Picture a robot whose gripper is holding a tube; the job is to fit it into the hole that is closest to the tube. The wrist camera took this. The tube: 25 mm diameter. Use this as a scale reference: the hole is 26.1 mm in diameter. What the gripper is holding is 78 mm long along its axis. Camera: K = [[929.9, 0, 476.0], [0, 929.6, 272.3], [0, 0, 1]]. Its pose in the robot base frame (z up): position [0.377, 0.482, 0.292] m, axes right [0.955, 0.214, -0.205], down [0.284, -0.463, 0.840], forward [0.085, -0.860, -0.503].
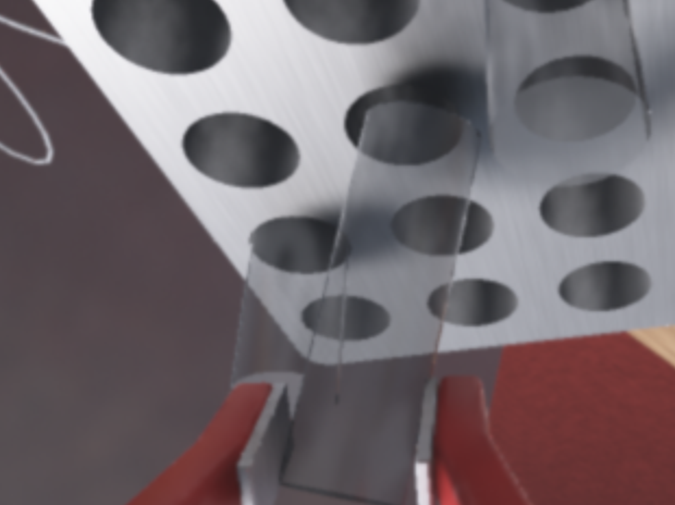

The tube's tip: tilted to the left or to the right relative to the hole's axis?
Right

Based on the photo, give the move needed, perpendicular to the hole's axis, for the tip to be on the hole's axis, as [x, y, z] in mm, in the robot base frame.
[-3.4, -7.2, 1.4]

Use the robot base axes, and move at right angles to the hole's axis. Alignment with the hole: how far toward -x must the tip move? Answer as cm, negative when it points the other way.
0.34

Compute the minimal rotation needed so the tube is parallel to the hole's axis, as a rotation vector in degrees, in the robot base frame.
[-23, 8, 4]

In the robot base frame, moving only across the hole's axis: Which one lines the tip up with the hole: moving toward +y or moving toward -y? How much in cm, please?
-y, 0.72 cm

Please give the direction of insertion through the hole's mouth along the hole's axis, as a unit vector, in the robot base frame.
[-0.21, -0.09, -0.97]

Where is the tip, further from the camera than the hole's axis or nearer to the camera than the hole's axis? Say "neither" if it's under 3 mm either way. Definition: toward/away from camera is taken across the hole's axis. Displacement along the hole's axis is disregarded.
Nearer

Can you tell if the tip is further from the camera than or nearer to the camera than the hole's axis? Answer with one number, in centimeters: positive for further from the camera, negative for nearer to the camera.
-0.66

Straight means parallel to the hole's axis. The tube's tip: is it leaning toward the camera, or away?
toward

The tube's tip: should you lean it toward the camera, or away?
away
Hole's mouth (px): (403, 127)
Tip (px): (425, 123)
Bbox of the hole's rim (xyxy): [344, 84, 462, 165]
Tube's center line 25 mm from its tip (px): (399, 235)
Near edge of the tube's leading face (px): (422, 102)
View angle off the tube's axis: 70 degrees
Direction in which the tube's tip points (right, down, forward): [0.20, -0.96, 0.21]
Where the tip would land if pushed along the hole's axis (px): (425, 107)
